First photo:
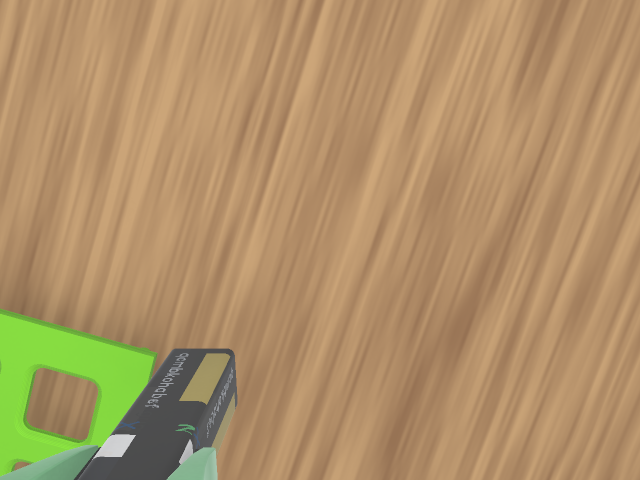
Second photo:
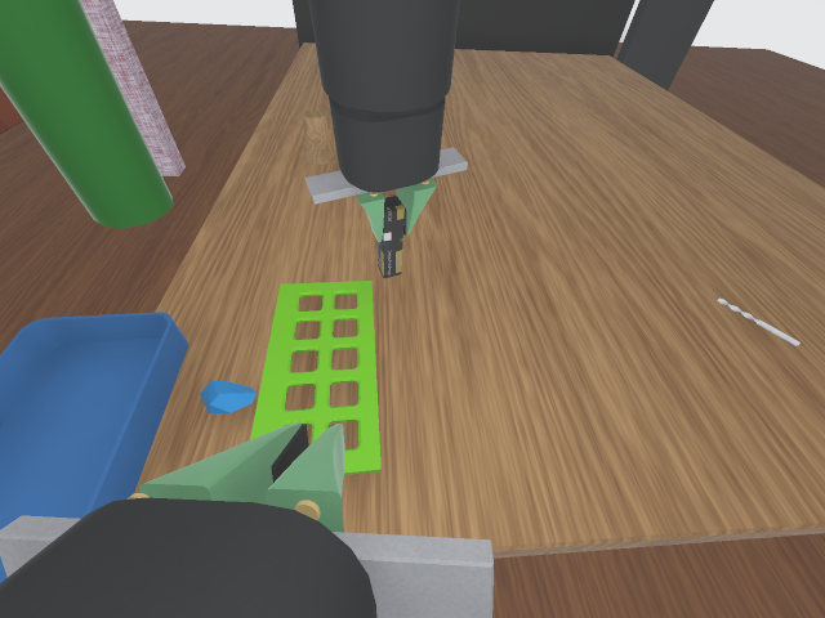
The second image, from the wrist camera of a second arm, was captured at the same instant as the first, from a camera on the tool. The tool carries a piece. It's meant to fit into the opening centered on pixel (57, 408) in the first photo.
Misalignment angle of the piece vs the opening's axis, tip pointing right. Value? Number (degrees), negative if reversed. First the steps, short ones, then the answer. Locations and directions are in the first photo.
Tip at x=204, y=377
30 mm back along its center line: x=170, y=440
If it were straight, that would be at x=173, y=428
The difference has a component of 3.9 px left
At about 4.79 px/mm, that's 3.9 / 4.79 = 0.8 mm
Its back end leans asin(0.8 / 30) = 2° that way, so its tip points right
Answer: +2
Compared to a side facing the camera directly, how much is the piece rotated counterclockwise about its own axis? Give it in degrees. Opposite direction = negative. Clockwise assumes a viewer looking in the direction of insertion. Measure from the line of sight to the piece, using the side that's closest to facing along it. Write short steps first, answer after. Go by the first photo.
Across its tip, its midline runs from x=174, y=377 to x=234, y=378
Square to the camera, that would run from x=177, y=363 to x=231, y=392
So it's rolled about 30° counterclockwise
Answer: +30
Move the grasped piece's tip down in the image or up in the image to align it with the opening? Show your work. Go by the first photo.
Tip at x=204, y=377, opening at x=57, y=408
Gap along the axis ≈ 9.4 mm
Pushed straight in, it lands at x=211, y=365
Its miss has a component of 44.4 px up in the image
Scale that way ≈ 3.57 px/mm
Offset = 44.4 / 3.57 = 12.4 mm
Answer: Down
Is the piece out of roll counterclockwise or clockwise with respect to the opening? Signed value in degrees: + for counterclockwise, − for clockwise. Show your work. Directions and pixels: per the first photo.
Across its tip, its midline runs from x=174, y=377 to x=234, y=378
Matched to the opening, that would run from x=175, y=369 to x=233, y=386
So it's rolled about 17° counterclockwise
Answer: +17
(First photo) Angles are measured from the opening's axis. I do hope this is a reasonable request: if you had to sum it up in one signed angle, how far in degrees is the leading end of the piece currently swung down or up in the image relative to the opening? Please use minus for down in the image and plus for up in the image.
+5°
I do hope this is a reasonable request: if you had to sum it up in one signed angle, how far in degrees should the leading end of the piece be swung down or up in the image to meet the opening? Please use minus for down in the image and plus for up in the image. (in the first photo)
-5°
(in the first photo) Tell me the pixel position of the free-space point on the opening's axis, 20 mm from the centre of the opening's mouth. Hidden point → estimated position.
x=21, y=440
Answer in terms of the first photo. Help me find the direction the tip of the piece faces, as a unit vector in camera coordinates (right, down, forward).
[0.06, -0.23, 0.97]
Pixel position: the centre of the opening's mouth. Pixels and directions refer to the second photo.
x=345, y=299
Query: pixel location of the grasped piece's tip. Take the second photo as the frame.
x=389, y=270
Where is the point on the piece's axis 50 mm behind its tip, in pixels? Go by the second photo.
x=390, y=223
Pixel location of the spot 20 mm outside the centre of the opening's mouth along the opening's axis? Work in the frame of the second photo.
x=343, y=281
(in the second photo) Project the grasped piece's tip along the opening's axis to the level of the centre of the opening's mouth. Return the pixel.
x=389, y=278
